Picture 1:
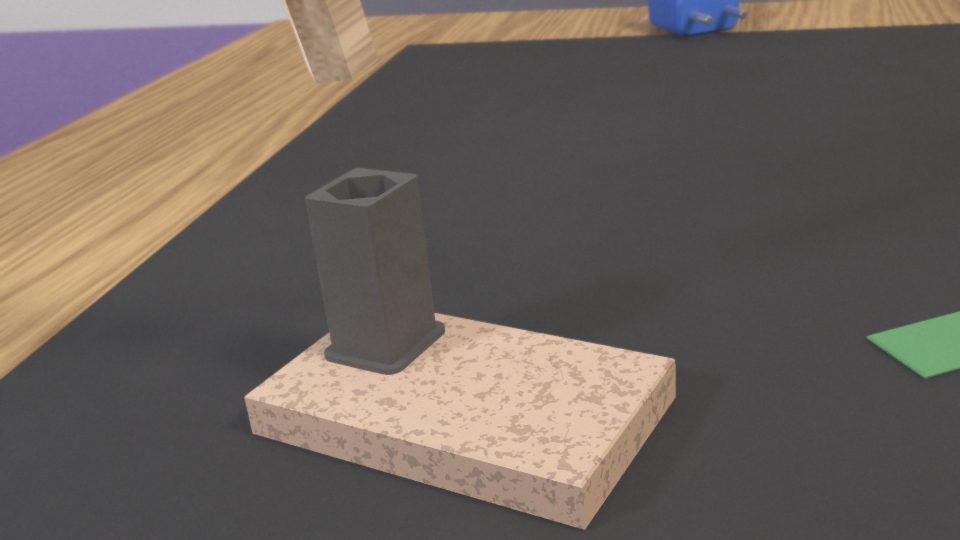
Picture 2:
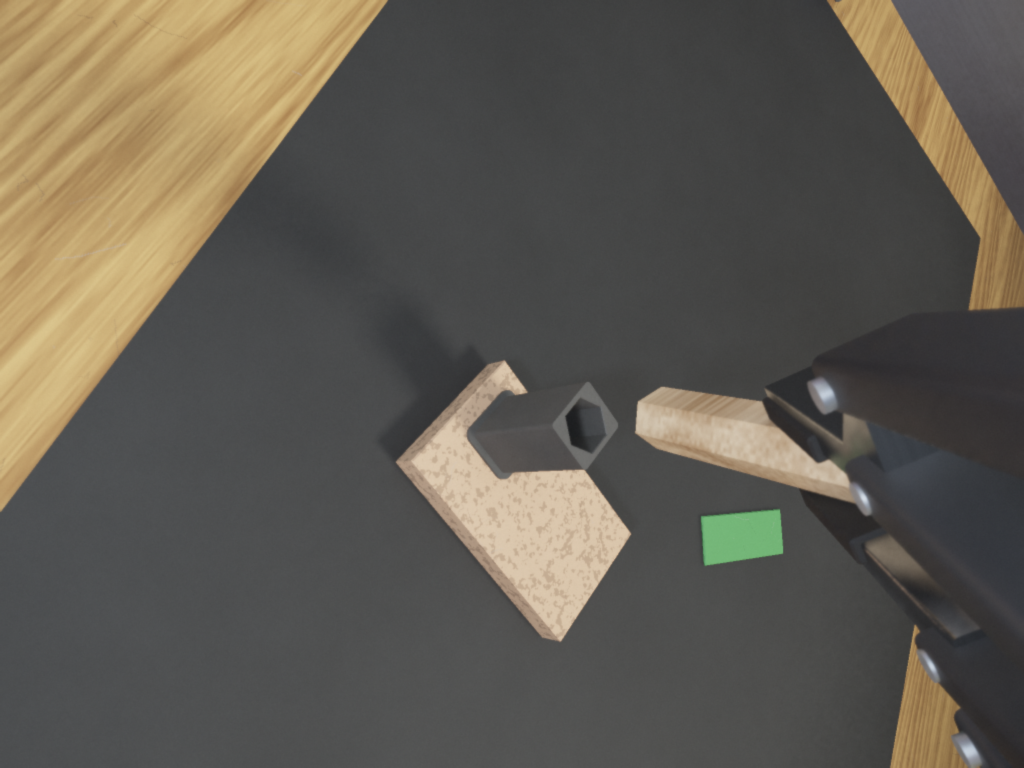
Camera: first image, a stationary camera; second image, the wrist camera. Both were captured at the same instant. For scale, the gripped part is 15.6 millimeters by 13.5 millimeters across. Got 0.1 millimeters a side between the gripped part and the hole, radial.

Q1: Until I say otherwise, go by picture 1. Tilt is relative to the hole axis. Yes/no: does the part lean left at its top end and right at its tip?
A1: yes
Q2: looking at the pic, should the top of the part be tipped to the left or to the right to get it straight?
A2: right
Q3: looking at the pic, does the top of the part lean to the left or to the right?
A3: left
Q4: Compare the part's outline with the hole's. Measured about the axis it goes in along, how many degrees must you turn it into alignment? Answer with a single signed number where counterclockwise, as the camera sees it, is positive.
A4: +11.5 degrees
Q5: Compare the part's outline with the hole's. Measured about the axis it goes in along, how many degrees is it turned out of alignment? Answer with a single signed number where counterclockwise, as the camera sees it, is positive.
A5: -11.5 degrees
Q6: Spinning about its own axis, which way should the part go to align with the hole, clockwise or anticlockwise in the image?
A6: It should go anticlockwise.
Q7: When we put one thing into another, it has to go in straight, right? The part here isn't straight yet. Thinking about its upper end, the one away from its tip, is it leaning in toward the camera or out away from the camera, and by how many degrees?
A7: In toward the camera, 14.0 degrees.
